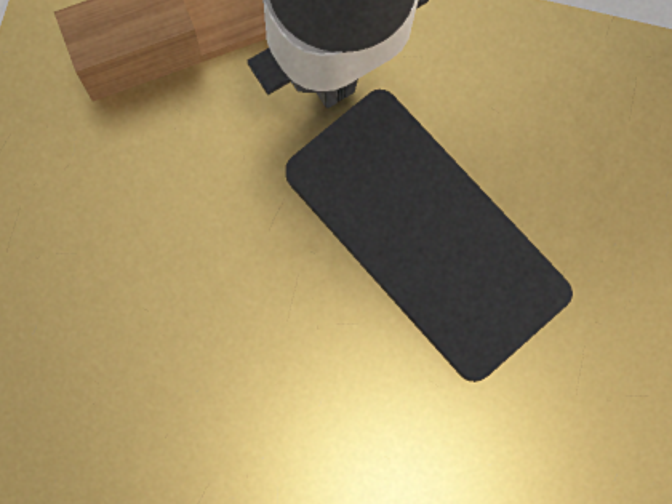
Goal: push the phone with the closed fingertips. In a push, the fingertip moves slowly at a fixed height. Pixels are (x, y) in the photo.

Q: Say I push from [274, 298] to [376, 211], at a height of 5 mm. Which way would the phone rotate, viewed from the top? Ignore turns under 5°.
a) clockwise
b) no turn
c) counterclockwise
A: a
